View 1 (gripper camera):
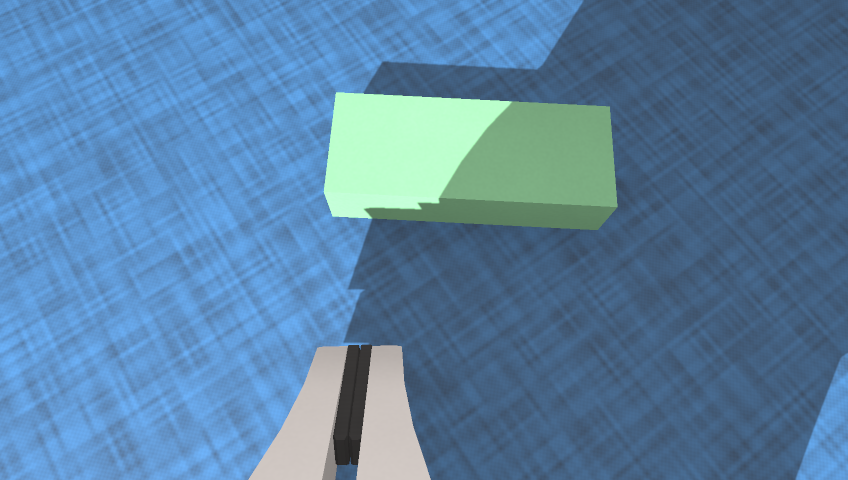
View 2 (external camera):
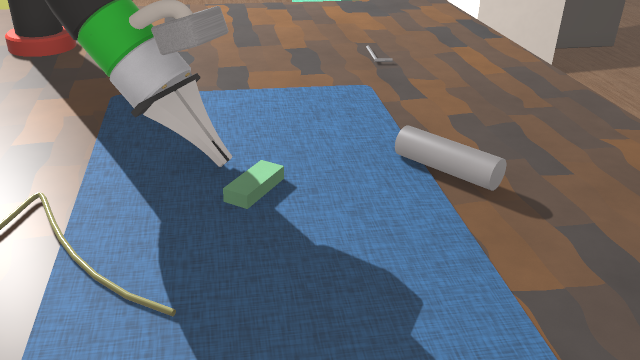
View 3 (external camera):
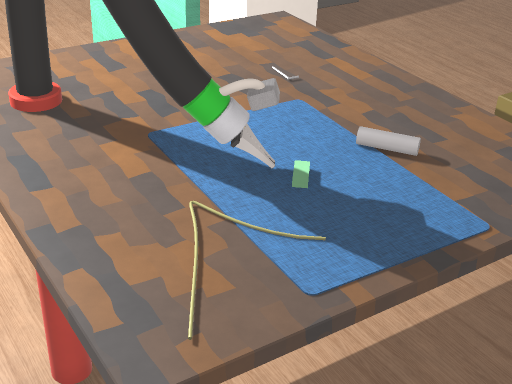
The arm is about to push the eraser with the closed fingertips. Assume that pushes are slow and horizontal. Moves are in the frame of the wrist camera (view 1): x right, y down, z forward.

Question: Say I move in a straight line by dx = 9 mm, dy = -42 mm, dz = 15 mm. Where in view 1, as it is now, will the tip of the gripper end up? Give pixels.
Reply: [409, 151]

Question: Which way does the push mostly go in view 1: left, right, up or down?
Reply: up

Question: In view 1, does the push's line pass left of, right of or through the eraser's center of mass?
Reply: Left of it

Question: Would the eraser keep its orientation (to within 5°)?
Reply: No

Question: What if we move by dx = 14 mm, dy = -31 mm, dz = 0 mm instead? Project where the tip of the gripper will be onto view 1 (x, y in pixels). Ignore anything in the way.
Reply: [434, 193]
